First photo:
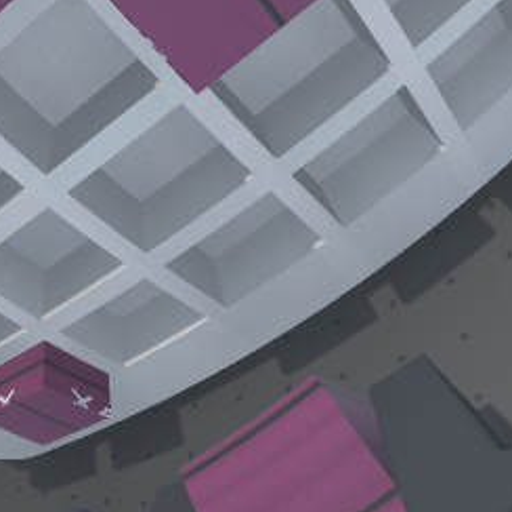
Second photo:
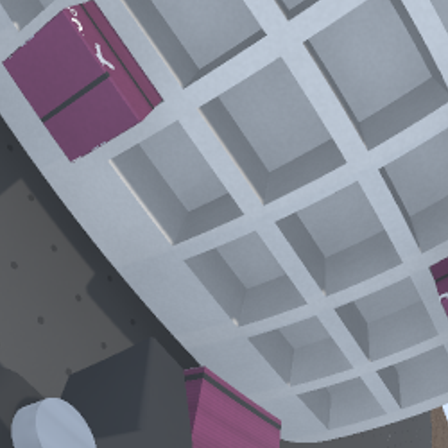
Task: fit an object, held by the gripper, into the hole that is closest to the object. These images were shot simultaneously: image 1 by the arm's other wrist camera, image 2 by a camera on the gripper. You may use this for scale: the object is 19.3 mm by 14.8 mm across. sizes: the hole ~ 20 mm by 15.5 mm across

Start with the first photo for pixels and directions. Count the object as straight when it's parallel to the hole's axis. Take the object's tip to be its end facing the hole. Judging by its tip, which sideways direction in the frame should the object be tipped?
Right

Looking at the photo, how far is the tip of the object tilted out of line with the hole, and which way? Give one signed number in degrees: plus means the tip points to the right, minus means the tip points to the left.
-9°

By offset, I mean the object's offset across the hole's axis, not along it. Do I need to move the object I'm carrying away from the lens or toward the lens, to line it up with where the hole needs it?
I need to move it toward the lens.

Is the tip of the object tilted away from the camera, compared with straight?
Yes

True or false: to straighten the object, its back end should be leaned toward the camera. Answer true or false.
false

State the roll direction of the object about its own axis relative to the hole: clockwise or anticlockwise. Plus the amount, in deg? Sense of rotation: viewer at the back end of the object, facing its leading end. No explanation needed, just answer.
clockwise, 1°
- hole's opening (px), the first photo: (246, 255)
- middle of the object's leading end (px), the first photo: (281, 437)
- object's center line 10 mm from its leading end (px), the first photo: (321, 503)
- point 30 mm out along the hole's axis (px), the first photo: (309, 425)
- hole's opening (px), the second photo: (246, 283)
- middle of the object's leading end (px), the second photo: (198, 403)
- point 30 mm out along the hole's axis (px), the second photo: (210, 418)
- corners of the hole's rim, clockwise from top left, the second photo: (183, 260), (255, 230), (307, 303), (237, 327)
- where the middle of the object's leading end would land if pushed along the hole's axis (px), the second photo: (237, 270)
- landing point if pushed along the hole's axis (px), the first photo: (226, 267)

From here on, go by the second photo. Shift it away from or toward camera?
Away
